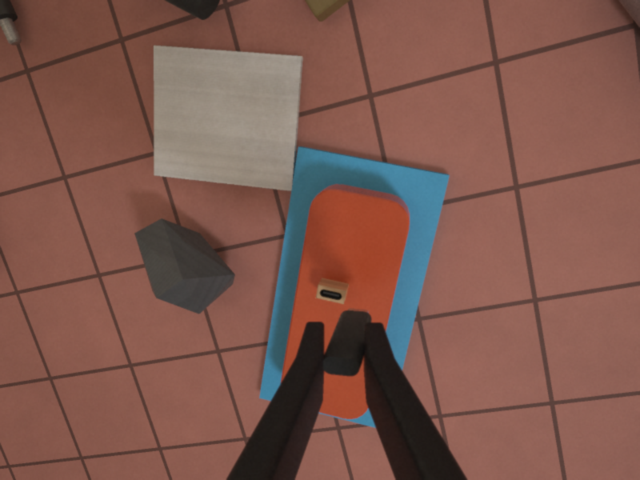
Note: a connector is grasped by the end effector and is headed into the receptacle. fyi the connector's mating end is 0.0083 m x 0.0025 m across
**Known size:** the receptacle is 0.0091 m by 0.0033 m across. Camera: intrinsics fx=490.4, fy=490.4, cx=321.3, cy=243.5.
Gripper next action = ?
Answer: Tilt the connector's tail end 2° to the far side, pivoting on its tip. Twist it 9° clockwise, as seen from its tail end. Move the connector 12.3 mm left. Then push it straight in.

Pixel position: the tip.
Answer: [358, 311]

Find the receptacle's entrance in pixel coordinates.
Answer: [330, 294]

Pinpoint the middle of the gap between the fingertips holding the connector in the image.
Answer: [344, 346]

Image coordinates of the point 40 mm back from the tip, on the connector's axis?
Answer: [344, 355]

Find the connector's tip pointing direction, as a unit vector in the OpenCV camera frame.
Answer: [0.18, -0.20, 0.96]

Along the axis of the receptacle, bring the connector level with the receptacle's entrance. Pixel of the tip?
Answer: [359, 305]
